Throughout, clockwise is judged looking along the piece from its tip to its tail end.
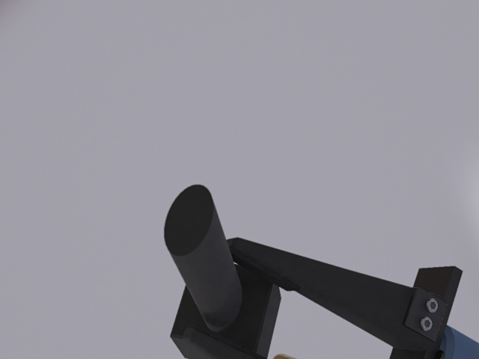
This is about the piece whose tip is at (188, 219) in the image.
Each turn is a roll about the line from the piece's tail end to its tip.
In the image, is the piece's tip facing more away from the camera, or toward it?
Toward
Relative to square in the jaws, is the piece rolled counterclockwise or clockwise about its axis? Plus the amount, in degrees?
Counterclockwise, 9°
